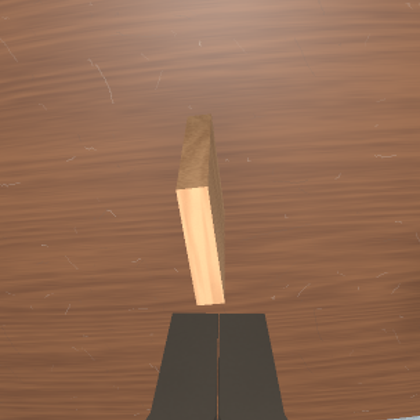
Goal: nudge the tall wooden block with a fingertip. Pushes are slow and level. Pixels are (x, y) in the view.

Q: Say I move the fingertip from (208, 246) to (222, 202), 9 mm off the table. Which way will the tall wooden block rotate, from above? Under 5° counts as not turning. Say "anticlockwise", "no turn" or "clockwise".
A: anticlockwise
